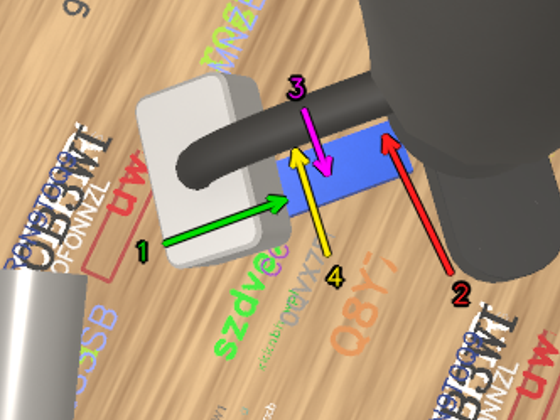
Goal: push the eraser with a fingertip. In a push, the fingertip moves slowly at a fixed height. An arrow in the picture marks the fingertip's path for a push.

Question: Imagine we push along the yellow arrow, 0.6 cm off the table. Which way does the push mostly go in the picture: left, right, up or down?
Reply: up

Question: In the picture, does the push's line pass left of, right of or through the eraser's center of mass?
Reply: Left of it

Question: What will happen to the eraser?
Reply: It slides, and turns clockwise by about 50° (seen from above).
